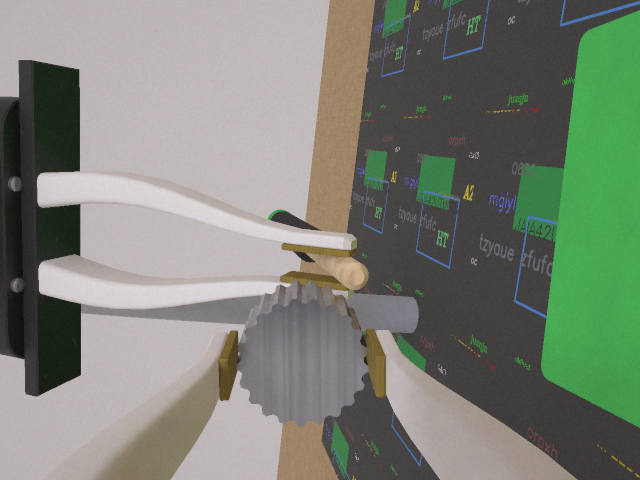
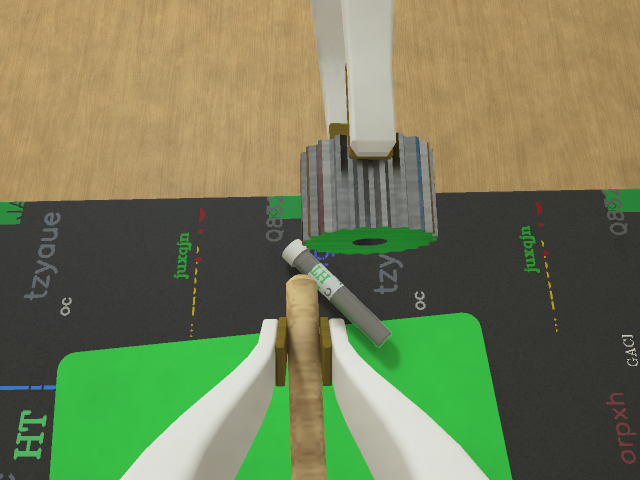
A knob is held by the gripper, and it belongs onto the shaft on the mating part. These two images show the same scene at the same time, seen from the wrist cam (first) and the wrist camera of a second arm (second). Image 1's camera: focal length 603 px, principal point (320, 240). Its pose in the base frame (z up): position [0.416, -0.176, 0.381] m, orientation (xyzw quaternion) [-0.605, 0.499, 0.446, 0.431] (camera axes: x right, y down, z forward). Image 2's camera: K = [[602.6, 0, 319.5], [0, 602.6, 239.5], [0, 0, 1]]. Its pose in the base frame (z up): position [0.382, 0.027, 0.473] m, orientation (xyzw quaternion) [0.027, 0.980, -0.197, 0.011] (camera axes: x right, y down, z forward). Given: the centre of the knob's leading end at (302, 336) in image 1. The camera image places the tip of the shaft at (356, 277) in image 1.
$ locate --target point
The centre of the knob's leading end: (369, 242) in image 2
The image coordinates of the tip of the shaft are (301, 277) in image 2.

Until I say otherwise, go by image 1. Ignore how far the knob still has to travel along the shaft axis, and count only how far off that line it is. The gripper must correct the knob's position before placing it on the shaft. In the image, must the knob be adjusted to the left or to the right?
To the right
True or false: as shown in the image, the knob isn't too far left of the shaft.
False
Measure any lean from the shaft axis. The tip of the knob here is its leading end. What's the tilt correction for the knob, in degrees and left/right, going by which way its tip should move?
10° left
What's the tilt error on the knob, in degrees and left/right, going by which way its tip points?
10° right
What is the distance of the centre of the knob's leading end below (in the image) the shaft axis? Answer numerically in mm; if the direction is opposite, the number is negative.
15
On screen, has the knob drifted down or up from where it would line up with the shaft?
Down
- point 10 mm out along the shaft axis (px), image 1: (367, 284)
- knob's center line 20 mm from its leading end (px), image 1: (302, 362)
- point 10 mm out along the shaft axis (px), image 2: (299, 239)
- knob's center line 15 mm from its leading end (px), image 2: (366, 178)
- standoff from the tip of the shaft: 3 mm
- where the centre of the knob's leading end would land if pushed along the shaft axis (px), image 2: (370, 253)
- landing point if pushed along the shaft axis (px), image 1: (300, 333)
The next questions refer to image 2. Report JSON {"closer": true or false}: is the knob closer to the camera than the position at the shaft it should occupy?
{"closer": true}
